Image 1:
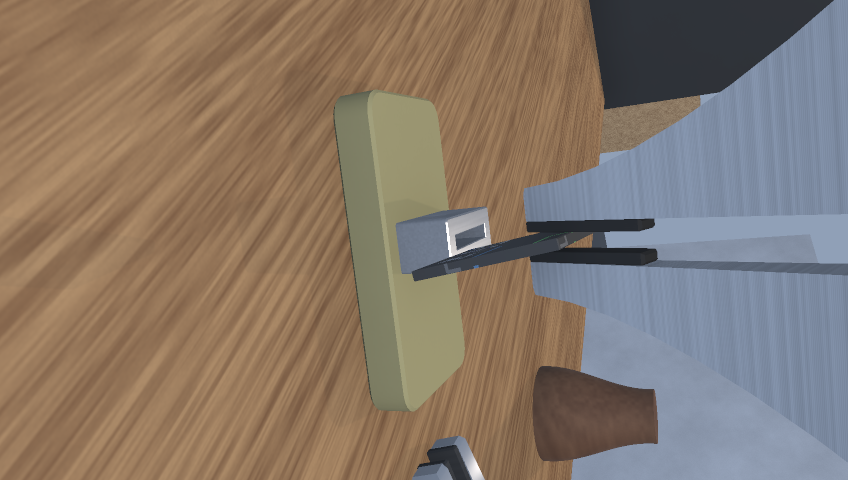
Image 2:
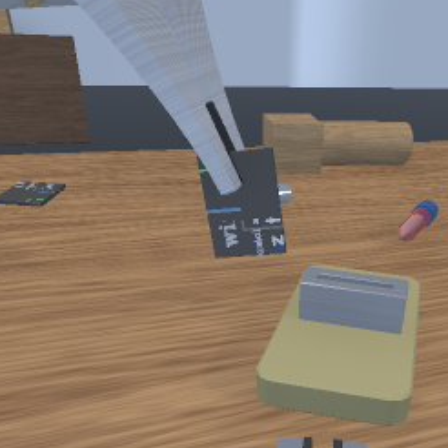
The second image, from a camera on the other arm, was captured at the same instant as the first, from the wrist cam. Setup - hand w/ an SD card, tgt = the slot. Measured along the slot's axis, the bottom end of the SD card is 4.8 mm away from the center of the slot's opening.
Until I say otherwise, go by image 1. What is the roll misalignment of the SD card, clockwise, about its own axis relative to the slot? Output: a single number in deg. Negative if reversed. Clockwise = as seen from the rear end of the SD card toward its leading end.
0
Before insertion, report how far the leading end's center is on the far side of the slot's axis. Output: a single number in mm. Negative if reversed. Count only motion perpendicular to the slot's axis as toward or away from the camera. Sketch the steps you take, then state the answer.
Image 1: leading end at (443, 264), slot at (471, 236)
Image 2: leading end at (250, 255), slot at (355, 280)
Let g be the gap along the axis, d the offset away from image 1's camera, and s the offset downward in image 1
s ≈ 6.3 mm
In image 1 it looks -6.4 mm out along the axis: 0.95 g + 0.32 d - 0.01 s = -6.4
In image 2 it looks -35.2 mm across the axis (right is positive): 0.98 d - 0.21 s = -35.2
Solving: g = 5.0 mm, d = -34.6 mm
=> -34.6
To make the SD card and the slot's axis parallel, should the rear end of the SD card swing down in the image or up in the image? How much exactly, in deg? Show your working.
Leading end at (443, 264)
30 mm back along its center line: (573, 234)
If it were straight, that would be at (585, 255)
The difference has a component of 22.0 px up in the image
At about 5.21 px/mm, that's 22.0 / 5.21 = 4.2 mm
Its rear end leans asin(4.2 / 30) = 8° that way, so its leading end points down in the image
=> Down, 8°
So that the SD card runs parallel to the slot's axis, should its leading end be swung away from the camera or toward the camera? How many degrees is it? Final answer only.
Toward, 13°
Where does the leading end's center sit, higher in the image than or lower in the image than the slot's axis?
Lower
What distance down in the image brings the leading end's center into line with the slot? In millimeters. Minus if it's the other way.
-6.3
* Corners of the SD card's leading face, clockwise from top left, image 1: (410, 271), (469, 249), (472, 258), (413, 281)
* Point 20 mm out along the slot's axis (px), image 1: (545, 230)
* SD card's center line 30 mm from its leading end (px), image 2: (235, 158)
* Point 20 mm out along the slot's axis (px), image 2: (362, 222)
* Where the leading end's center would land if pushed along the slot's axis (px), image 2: (250, 268)
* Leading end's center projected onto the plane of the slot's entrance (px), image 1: (423, 265)
